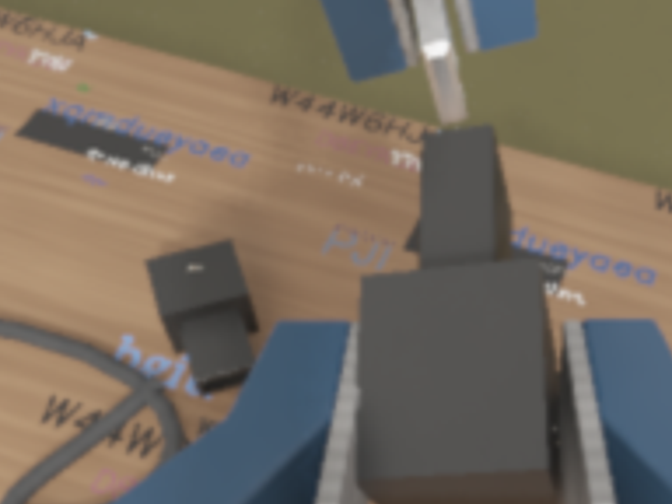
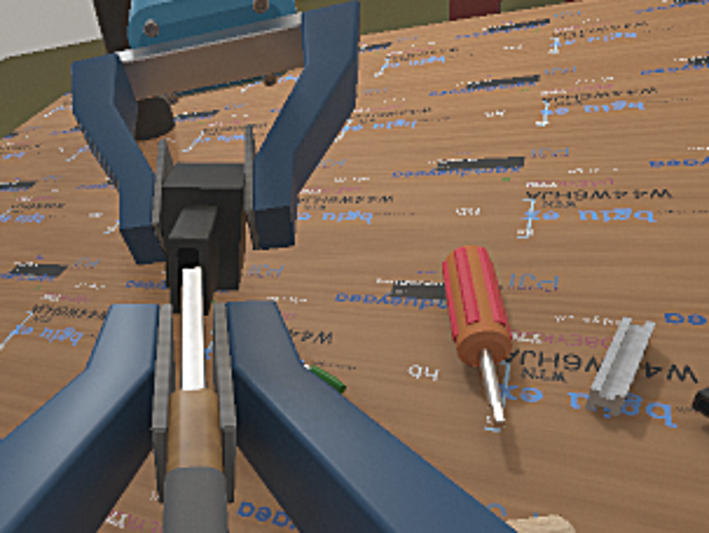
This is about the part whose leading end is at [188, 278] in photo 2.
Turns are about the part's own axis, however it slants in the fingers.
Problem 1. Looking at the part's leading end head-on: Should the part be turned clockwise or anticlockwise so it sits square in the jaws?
anticlockwise

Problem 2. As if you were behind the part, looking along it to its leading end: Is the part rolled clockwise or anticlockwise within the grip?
anticlockwise

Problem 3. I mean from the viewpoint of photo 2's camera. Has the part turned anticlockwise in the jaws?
no
